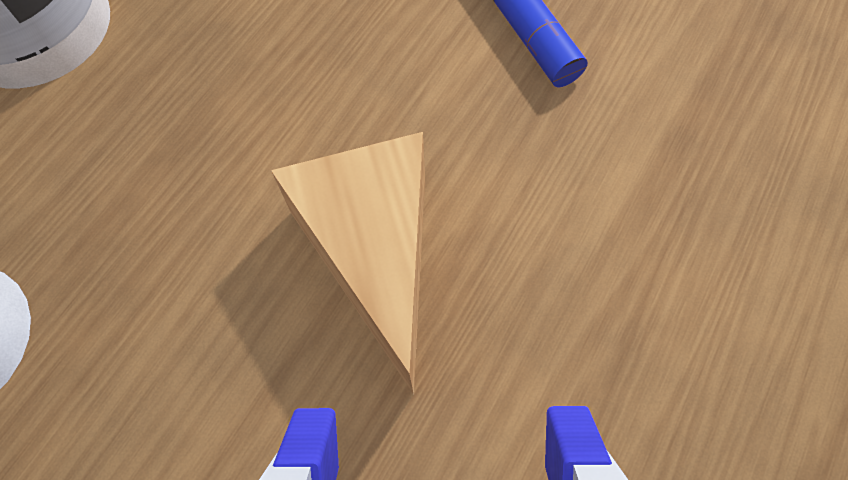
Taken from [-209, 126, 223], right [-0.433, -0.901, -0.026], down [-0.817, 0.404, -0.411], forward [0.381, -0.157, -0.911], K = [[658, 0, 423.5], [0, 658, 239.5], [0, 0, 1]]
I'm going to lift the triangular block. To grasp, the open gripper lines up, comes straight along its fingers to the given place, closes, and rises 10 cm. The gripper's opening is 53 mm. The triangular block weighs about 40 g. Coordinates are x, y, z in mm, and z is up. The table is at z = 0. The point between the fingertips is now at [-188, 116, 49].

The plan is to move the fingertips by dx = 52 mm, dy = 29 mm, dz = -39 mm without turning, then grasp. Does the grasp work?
No.
